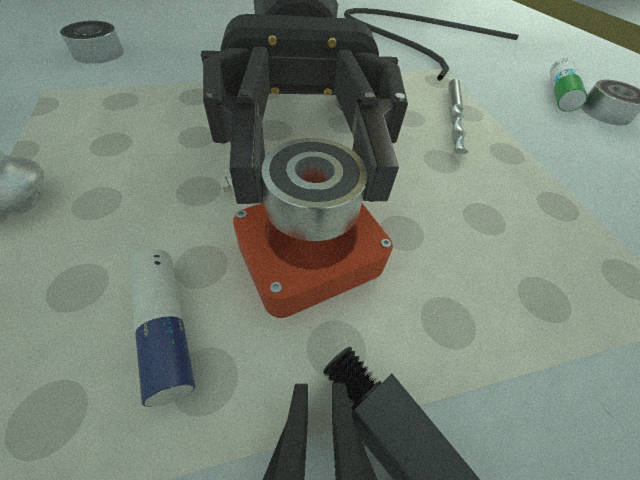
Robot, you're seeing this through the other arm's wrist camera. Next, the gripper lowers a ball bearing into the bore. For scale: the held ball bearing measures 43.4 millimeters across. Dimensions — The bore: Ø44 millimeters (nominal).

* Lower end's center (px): (312, 203)
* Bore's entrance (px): (311, 230)
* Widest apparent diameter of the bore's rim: 89 px
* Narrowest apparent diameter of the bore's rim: 69 px
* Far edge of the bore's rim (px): (313, 198)
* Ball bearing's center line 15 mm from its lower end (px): (314, 178)
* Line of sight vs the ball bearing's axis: 44.1°
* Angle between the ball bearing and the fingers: 90.0°
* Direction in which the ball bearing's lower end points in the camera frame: [-0.07, 0.61, 0.79]
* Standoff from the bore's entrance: 16.3 mm
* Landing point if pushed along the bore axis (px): (311, 226)
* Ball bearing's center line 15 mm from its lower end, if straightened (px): (314, 178)
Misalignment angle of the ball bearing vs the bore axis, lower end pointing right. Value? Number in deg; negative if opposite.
0.0
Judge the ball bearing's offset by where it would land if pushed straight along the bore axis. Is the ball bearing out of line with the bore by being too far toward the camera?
No
